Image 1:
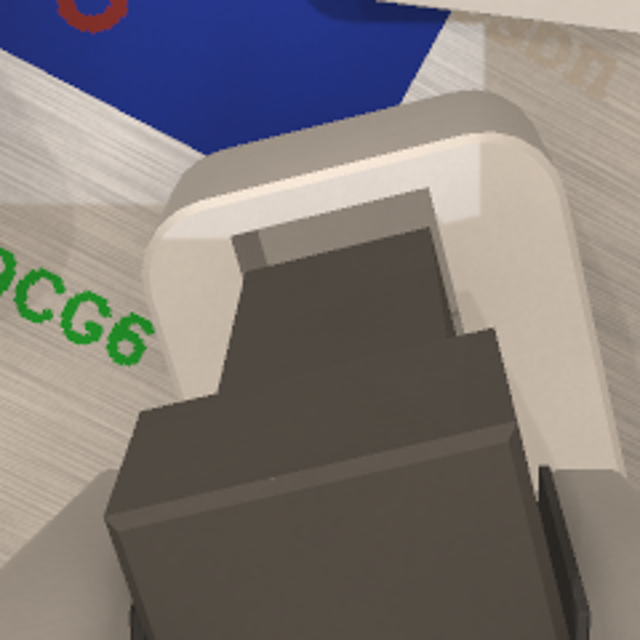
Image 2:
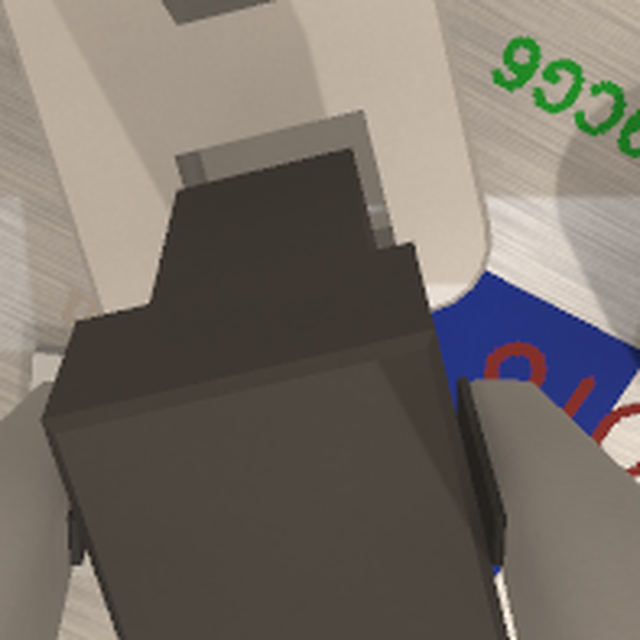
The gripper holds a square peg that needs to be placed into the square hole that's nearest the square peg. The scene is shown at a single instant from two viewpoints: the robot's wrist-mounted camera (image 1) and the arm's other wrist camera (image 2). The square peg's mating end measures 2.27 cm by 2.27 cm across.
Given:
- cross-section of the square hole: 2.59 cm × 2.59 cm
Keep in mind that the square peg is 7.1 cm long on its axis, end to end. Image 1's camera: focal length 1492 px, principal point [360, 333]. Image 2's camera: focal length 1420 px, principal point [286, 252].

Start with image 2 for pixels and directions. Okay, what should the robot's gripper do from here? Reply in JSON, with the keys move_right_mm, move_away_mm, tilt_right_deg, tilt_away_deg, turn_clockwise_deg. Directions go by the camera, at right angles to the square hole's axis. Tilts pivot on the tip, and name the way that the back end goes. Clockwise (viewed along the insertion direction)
{"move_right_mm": 0.8, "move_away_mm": 0.0, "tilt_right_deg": 0, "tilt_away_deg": 0, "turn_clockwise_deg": 0}

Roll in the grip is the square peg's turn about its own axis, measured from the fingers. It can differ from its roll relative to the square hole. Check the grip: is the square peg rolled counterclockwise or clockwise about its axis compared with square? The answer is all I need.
counterclockwise

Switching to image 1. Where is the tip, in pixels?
[360, 335]

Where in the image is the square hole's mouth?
[354, 305]

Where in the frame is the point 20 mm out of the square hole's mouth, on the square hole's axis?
[353, 362]

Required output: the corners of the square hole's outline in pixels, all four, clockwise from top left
[230, 236], [428, 187], [474, 373], [283, 417]

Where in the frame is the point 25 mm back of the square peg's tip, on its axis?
[360, 417]

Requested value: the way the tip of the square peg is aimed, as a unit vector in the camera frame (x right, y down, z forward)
[0.00, -0.35, 0.94]

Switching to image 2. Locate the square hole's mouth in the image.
[292, 221]

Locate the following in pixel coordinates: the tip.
[286, 250]

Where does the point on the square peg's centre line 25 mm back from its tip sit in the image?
[286, 327]

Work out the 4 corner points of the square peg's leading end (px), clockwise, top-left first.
[176, 189], [352, 147], [392, 309], [223, 348]

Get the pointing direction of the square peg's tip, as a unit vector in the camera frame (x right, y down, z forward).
[0.00, -0.35, 0.94]

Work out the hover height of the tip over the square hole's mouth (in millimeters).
11.3

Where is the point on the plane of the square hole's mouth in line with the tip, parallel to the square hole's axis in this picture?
[286, 221]

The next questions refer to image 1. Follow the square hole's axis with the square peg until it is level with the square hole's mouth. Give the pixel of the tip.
[360, 305]
